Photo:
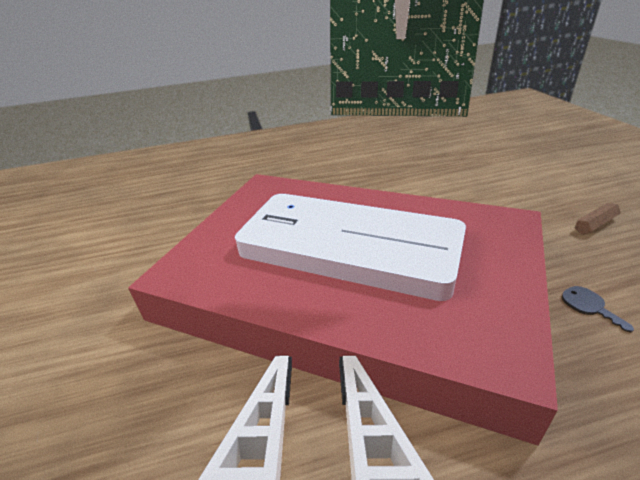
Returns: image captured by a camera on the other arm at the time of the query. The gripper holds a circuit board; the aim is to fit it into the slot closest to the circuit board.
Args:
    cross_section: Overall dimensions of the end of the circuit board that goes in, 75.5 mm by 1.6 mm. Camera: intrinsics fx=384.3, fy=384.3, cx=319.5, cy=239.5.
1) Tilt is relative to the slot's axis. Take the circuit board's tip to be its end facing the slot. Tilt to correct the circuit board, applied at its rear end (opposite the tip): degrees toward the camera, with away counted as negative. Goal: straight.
11°
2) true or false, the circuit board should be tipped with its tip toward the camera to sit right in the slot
false
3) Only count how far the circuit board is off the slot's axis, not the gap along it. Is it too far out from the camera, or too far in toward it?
Too far in toward the camera, 5.7 mm.
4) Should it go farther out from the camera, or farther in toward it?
Farther out from the camera, 5.7 mm.
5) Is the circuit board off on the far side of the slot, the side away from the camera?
No
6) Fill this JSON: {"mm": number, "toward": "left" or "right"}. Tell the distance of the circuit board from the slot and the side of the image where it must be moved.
{"mm": 1.2, "toward": "right"}
